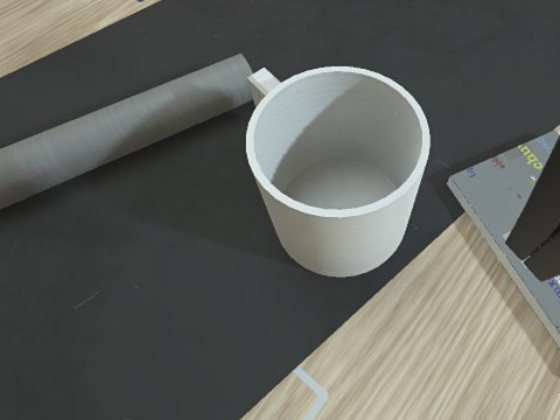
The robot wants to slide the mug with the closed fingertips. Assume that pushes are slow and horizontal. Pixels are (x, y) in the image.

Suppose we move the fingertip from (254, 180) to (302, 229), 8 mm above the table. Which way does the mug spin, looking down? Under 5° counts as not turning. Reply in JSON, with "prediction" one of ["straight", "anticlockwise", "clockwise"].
{"prediction": "anticlockwise"}
